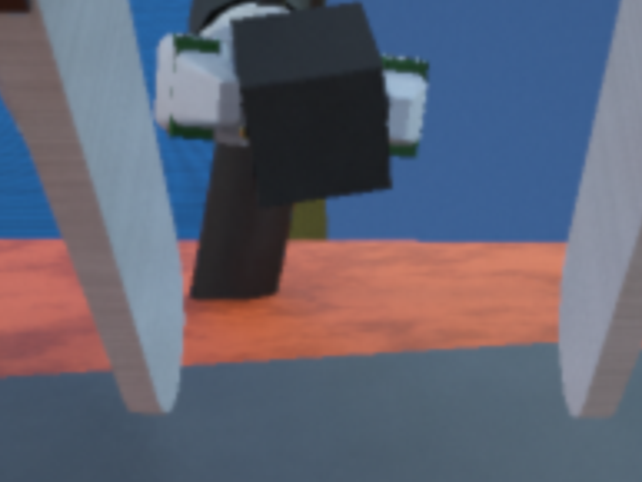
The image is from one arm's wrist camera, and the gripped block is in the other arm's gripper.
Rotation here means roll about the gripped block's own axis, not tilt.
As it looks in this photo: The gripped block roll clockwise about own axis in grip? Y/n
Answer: No
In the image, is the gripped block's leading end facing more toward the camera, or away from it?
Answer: Toward
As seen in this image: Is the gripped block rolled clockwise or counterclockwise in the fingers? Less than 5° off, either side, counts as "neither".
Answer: Counterclockwise
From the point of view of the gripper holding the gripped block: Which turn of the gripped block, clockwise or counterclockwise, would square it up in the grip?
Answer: Counterclockwise
